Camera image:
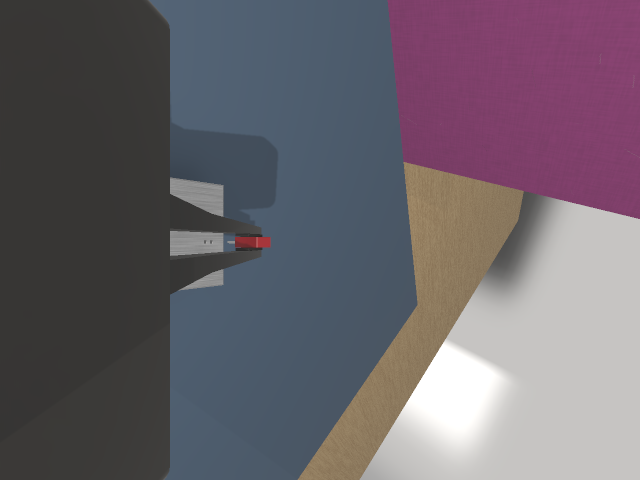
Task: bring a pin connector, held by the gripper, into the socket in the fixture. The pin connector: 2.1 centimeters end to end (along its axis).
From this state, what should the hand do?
It's lined up and straight, so slide it straight in.
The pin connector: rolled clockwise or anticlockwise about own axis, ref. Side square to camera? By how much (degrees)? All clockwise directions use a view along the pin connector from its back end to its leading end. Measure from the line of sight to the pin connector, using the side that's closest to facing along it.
Unclear from this view: probably between 20° clockwise and 9° anticlockwise. A closer look or another angle would help.
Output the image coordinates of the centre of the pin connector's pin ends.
(231, 242)
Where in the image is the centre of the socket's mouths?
(208, 241)
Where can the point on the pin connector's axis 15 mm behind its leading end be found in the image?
(253, 242)
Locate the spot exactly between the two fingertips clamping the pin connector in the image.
(256, 242)
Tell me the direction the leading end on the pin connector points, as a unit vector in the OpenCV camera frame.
[-0.79, 0.00, 0.61]
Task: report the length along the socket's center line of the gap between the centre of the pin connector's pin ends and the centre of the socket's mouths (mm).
17.1
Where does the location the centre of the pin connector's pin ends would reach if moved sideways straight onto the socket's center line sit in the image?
(231, 241)
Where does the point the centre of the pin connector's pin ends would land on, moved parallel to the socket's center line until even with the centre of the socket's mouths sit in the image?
(208, 241)
